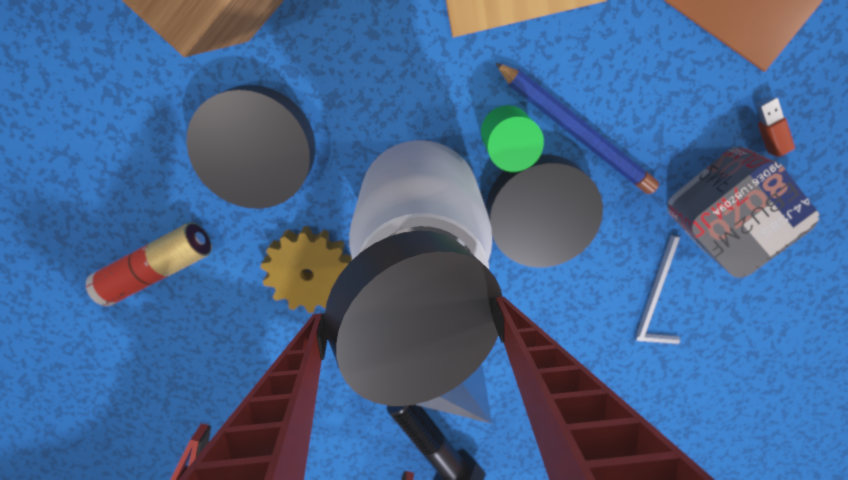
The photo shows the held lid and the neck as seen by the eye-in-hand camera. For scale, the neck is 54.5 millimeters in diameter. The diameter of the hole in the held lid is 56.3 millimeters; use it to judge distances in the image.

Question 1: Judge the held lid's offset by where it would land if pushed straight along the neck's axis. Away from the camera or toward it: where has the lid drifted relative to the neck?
Away from it

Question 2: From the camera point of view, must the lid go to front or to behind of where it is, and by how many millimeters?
To front, 0.8 mm

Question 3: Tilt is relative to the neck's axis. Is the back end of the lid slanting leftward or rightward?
It slants rightward.

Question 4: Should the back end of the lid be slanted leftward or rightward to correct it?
It should be slanted leftward.

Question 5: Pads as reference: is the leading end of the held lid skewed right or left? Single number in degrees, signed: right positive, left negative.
-18

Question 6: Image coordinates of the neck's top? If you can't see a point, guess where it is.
[421, 276]

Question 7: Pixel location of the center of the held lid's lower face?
[407, 306]

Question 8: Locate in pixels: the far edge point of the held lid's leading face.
[407, 372]

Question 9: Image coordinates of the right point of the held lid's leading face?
[480, 290]

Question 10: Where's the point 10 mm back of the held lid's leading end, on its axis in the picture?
[417, 321]

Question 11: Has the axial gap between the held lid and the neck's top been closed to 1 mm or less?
no

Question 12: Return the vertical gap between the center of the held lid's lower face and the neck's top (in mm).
20.5

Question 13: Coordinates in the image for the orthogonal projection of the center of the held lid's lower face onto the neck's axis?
[422, 304]

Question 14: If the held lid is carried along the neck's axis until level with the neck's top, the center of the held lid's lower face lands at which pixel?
[407, 278]
